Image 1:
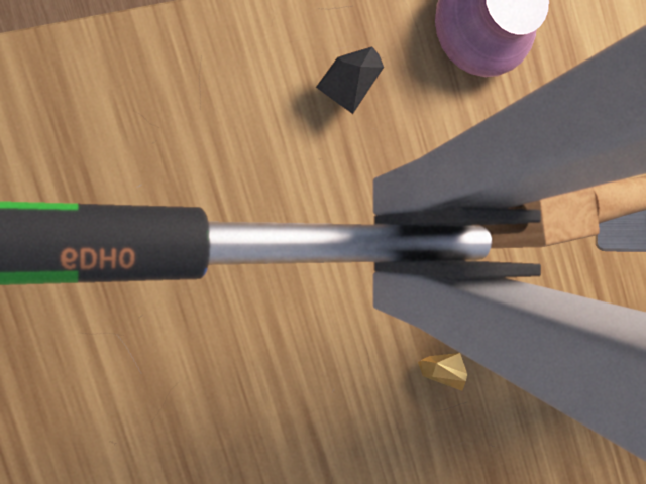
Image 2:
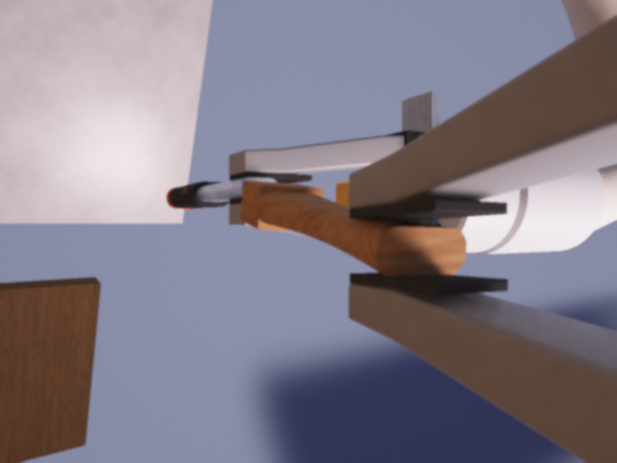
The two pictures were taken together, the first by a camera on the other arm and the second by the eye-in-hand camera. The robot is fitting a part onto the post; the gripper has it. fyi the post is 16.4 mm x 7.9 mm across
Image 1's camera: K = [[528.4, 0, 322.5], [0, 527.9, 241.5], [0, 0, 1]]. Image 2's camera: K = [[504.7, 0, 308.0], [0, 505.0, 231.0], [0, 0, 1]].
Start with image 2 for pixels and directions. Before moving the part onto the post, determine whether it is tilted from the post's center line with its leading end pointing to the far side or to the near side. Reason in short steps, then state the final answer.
Leading end at (271, 202)
50 mm back along its center line: (334, 223)
If it were straight, that would be at (339, 197)
The difference has a component of 5.9 px to the near side
At about 2.9 px/mm, that's 5.9 / 2.9 = 2.0 mm
Its tail end leans asin(2.0 / 50) = 2° that way, so its leading end points to the far side
So: far side
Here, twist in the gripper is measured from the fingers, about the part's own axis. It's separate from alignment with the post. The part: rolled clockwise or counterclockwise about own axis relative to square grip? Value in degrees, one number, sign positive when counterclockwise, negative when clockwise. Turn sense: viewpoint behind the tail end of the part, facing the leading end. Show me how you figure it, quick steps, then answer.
Across its leading end, its midline runs from (269, 222) to (272, 182)
Square in the fingers, that would run from (269, 222) to (272, 182)
So it's rolled about 0°
So: 0
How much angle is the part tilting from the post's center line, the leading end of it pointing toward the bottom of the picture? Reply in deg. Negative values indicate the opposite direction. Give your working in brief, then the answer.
Leading end at (271, 202)
50 mm back along its center line: (334, 223)
If it were straight, that would be at (339, 197)
The difference has a component of 25.0 px toward the bottom of the picture
At about 3.38 px/mm, that's 25.0 / 3.38 = 7.4 mm
Its tail end leans asin(7.4 / 50) = 9° that way, so its leading end points toward the top of the picture
So: -9
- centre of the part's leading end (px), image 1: (502, 217)
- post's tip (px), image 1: (466, 243)
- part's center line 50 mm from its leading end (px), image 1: (627, 195)
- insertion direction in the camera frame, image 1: [-0.90, 0.00, -0.43]
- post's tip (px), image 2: (259, 187)
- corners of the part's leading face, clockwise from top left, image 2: (243, 180), (301, 184), (297, 222), (239, 221)
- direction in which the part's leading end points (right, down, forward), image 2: [-0.44, -0.17, 0.88]
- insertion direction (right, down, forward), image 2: [-0.47, -0.02, 0.88]
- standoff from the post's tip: 11.4 mm
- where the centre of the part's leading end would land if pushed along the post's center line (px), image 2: (259, 203)
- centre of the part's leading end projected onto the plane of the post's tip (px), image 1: (465, 216)
